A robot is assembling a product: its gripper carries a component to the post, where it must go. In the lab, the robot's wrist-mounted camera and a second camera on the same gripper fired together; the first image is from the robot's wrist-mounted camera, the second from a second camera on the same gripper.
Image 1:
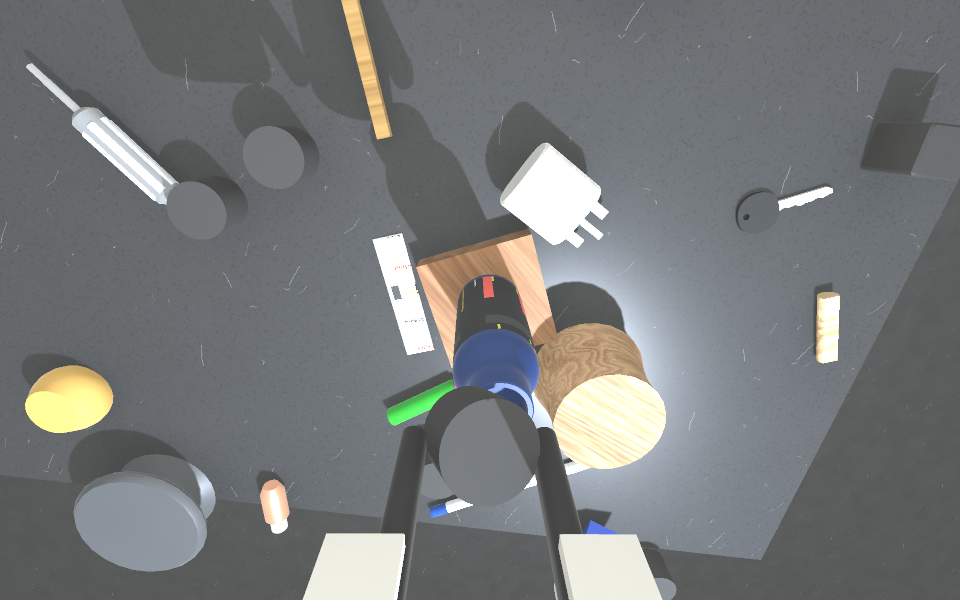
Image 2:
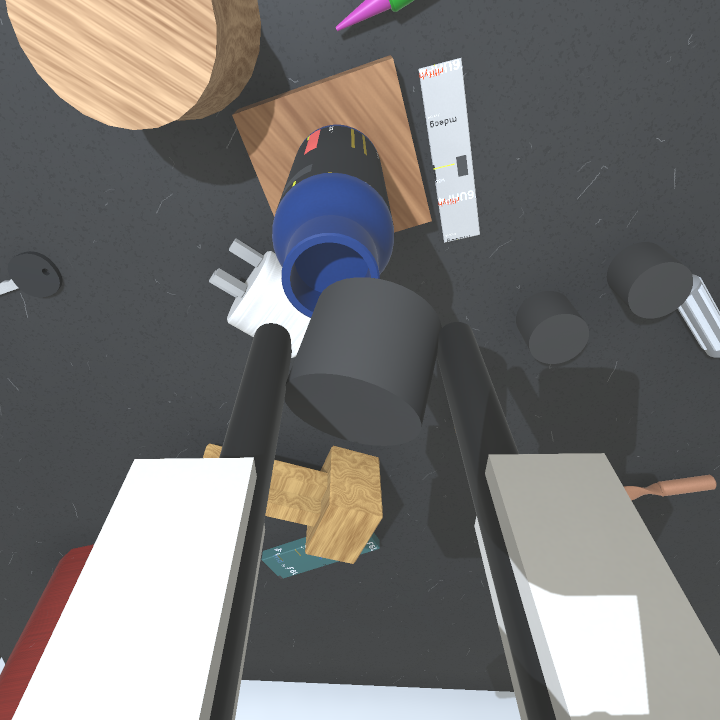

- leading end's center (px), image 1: (467, 431)
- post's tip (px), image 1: (499, 411)
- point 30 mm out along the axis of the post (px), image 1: (504, 463)
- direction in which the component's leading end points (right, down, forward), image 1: [-0.29, 0.03, 0.96]
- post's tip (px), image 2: (330, 280)
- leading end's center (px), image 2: (378, 320)
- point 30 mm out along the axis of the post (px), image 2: (326, 338)
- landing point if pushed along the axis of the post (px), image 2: (375, 290)
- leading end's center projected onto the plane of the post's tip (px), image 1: (468, 404)
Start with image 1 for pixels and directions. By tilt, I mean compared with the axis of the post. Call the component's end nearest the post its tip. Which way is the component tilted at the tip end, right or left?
Left
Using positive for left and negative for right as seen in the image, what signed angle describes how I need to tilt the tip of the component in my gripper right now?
-17°
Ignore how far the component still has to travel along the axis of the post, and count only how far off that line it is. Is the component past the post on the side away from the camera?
No
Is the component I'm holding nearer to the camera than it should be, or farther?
It's nearer than it should be.
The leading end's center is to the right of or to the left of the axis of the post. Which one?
left
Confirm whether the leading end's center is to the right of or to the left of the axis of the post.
left
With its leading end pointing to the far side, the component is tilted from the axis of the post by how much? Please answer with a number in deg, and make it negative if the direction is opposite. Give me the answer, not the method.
22
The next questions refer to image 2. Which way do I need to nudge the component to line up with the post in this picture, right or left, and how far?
Left, 12.6 mm
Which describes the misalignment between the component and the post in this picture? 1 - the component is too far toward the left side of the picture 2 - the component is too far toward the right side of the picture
2
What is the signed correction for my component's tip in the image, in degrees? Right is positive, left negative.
-16°
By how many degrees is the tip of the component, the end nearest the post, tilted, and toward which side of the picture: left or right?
16° to the right
